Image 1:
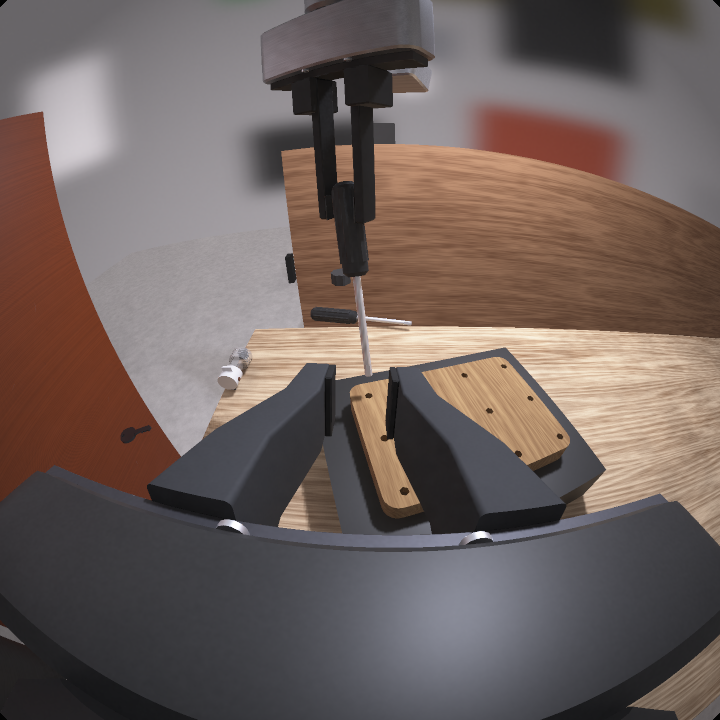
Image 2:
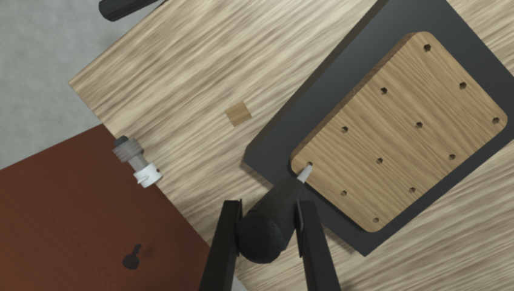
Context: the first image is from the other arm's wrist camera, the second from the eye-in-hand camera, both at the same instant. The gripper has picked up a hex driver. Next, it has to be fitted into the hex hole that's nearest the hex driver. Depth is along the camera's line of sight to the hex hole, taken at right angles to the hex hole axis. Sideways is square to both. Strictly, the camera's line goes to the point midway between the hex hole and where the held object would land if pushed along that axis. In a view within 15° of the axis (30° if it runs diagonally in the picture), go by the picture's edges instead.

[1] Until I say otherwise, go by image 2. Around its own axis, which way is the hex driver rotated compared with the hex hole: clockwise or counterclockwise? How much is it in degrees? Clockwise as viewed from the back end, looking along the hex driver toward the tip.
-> Can't tell exactly from this view: somewhere between 9.0 degrees counterclockwise and 49.0 degrees counterclockwise. A closer look or another angle would help.
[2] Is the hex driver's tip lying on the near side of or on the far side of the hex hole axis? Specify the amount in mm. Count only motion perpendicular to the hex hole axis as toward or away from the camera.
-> near side, 4.9 mm
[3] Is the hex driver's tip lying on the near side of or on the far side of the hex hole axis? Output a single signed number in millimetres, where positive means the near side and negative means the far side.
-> 4.9
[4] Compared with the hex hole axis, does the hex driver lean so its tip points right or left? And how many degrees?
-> right, 10.1 degrees
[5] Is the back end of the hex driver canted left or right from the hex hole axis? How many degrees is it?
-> left, 10.1 degrees
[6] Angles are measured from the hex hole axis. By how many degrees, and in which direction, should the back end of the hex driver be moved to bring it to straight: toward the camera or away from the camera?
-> 17.8°, away from the camera
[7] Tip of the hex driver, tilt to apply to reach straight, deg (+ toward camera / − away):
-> 17.8°
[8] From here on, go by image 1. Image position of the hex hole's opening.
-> (368, 395)
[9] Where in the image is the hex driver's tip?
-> (368, 375)
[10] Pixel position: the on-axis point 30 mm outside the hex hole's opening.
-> (368, 366)
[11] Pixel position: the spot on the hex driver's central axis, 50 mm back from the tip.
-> (360, 312)
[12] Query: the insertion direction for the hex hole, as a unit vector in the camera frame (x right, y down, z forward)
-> [0.04, 0.78, 0.63]
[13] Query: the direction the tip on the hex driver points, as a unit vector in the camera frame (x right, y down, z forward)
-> [0.12, 0.94, 0.32]
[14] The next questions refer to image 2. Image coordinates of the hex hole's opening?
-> (309, 164)
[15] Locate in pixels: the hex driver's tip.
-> (309, 168)
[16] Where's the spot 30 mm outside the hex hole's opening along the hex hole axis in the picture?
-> (314, 179)
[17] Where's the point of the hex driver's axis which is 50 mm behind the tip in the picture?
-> (299, 181)
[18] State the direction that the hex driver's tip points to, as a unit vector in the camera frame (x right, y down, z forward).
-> [0.31, -0.10, 0.95]
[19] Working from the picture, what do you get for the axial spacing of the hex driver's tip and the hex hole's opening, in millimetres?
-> 17.0 mm
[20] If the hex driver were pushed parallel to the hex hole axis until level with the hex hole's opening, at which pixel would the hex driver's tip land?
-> (306, 160)
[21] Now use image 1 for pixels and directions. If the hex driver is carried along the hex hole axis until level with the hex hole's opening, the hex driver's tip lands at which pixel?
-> (369, 391)
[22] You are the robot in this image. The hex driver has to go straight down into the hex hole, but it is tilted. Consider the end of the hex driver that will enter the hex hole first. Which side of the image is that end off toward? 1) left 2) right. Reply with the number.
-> 2
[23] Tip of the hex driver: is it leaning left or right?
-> Right.
